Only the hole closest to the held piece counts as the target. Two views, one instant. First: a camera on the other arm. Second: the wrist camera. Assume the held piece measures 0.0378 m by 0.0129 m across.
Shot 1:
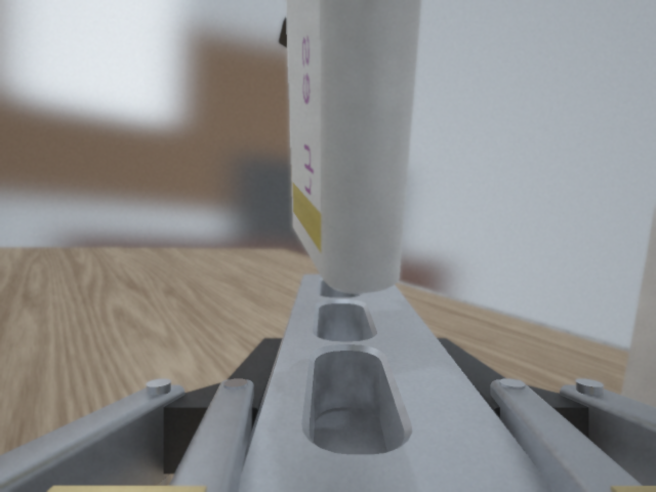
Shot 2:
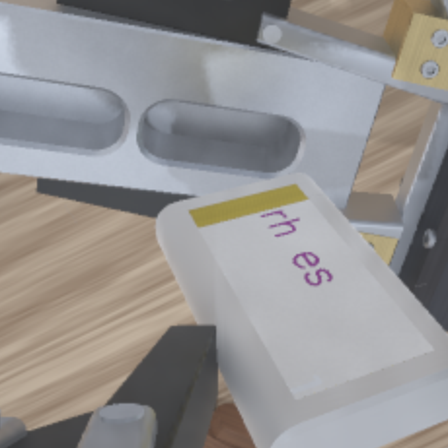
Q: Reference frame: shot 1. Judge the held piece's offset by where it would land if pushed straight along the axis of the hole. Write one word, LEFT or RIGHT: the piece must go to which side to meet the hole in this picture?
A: RIGHT

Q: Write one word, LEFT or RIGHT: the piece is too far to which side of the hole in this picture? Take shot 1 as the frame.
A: LEFT

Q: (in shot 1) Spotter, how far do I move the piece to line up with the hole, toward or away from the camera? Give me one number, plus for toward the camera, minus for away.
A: -0.7 mm

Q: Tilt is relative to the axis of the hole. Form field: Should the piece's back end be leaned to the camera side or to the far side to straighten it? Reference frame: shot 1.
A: The back end should be leaned 14° to the far side.

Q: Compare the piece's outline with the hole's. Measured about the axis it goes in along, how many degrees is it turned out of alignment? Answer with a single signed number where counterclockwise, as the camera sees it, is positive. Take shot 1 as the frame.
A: +15 degrees

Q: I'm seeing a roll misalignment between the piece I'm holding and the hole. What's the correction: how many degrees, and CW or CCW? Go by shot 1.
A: 15° CW
